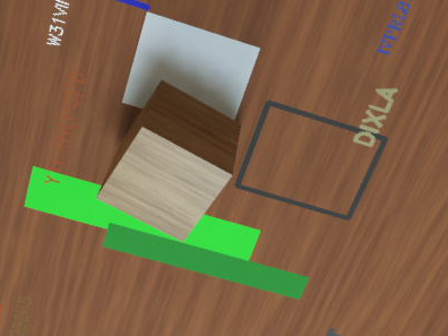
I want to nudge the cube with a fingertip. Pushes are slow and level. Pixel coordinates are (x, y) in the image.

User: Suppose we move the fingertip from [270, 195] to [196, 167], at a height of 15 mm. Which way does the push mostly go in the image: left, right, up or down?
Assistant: left

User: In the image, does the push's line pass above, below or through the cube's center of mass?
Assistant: Through it

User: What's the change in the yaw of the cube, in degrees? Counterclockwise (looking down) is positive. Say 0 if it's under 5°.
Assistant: 0
